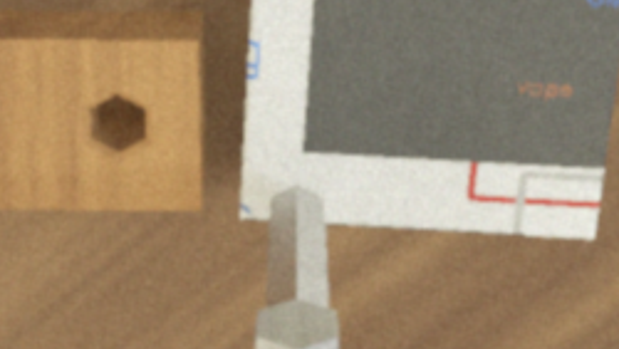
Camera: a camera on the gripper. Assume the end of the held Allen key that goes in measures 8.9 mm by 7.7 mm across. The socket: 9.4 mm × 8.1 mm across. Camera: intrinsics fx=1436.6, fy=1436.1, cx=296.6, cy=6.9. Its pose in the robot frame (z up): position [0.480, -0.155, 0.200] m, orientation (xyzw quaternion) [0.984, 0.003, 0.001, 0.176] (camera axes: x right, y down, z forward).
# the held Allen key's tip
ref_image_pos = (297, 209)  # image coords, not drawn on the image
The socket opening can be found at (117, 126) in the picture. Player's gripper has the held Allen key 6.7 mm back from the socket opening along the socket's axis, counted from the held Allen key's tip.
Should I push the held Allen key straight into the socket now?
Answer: No. Move the held Allen key 27.0 mm left and 6.3 mm closer to the camera. Then guide it straight in.

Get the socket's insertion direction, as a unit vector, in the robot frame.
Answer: [0.00, 0.00, -1.00]

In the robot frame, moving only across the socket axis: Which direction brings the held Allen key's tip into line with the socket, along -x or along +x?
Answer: -x

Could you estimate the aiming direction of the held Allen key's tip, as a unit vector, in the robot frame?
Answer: [0.00, 0.00, -1.00]
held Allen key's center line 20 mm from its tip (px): (297, 284)
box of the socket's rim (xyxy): [88, 98, 145, 153]
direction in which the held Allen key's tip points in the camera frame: [0.00, -0.35, 0.94]
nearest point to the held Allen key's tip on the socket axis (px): (111, 146)
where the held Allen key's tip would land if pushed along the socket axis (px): (297, 187)
